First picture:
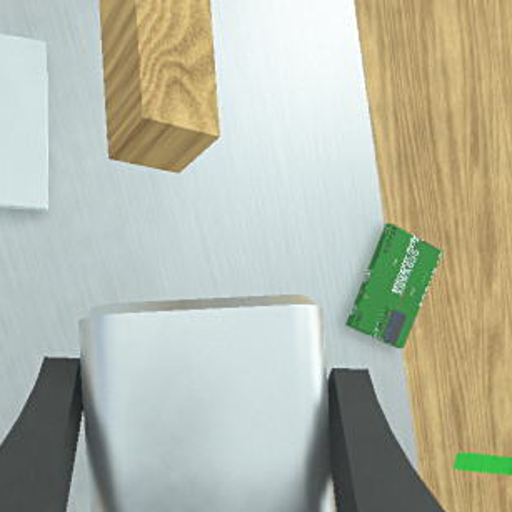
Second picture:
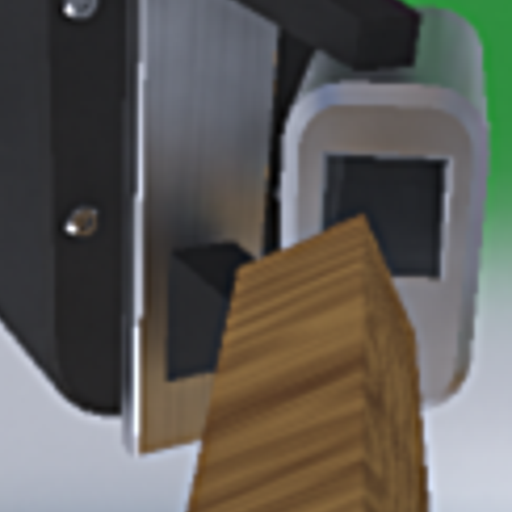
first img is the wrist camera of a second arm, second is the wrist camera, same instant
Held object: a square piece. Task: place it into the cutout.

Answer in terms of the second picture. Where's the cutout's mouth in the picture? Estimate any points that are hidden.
(383, 218)
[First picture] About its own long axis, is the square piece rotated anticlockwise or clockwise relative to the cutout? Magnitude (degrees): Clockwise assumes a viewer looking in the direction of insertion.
Anticlockwise, 26°
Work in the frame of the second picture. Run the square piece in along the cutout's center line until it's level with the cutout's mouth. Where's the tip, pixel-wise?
(344, 223)
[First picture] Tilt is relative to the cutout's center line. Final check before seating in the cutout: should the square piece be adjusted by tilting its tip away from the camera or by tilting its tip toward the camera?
It should be adjusted by tilting its tip 3° away from the camera.
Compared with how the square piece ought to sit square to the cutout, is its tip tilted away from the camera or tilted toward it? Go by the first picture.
Toward it
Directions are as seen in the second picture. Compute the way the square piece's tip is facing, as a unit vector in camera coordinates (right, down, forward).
[0.04, -0.53, 0.85]
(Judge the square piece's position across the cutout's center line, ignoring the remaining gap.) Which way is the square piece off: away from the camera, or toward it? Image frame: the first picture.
toward
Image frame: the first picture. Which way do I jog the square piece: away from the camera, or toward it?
away
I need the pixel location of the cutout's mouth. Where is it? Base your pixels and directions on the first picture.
(167, 311)
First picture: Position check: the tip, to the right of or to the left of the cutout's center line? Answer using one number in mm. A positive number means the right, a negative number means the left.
+1.0
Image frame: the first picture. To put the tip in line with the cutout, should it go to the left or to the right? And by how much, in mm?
Left, 1.0 mm
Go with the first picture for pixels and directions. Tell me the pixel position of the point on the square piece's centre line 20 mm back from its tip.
(155, 39)
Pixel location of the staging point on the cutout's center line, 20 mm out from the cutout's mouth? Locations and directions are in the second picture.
(375, 272)
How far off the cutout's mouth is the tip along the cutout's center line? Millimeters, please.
27.9 mm
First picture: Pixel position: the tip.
(162, 148)
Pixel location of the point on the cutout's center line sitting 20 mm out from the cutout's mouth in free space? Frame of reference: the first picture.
(160, 203)
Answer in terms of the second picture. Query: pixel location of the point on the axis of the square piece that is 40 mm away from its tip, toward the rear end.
(318, 469)
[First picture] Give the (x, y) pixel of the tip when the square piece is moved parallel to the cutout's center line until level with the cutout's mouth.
(173, 306)
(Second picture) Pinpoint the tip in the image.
(328, 301)
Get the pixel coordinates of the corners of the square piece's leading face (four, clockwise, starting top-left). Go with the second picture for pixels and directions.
(238, 268), (363, 213), (415, 333), (295, 383)
